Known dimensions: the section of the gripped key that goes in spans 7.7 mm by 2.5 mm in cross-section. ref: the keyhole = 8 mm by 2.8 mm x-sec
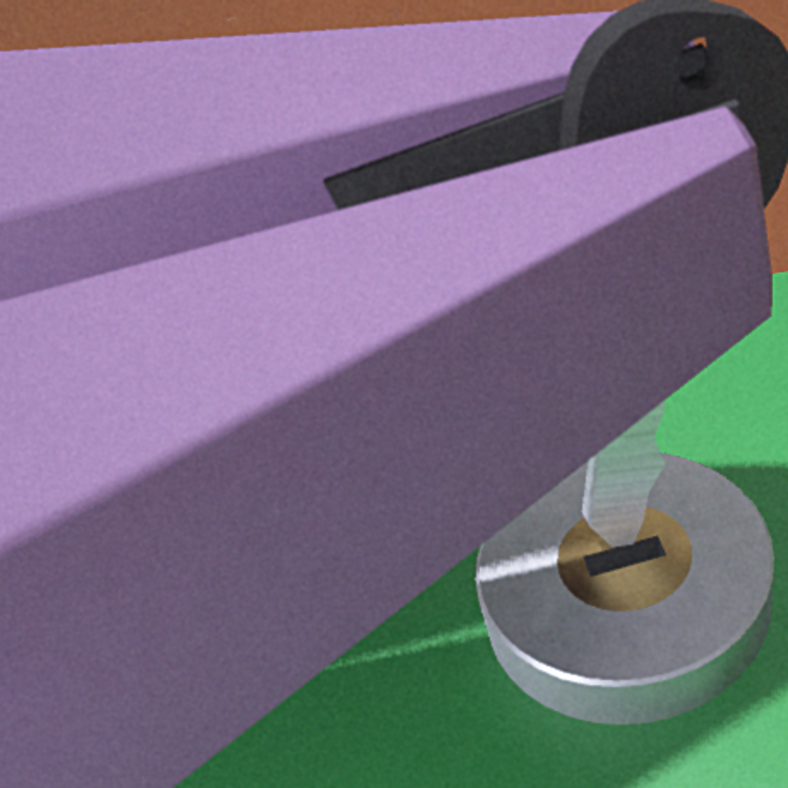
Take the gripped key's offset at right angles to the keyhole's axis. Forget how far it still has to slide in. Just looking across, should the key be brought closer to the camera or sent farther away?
closer
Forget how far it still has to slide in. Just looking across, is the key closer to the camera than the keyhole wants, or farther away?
farther away
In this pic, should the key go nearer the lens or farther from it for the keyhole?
Nearer
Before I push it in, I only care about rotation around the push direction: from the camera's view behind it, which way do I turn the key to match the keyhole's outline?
Clockwise
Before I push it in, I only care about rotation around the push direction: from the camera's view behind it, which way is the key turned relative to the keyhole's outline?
Counterclockwise
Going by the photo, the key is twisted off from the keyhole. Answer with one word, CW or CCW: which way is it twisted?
CCW
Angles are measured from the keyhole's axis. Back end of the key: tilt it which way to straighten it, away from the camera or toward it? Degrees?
Toward the camera, 12°
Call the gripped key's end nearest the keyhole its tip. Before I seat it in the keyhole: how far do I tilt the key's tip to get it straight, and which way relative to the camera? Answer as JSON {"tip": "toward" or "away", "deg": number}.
{"tip": "away", "deg": 12}
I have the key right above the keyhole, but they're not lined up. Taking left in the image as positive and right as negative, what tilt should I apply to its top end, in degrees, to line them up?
12°
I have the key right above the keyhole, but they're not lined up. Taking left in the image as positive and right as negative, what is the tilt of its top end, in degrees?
-12°
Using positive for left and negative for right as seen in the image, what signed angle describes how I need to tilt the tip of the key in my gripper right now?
-12°
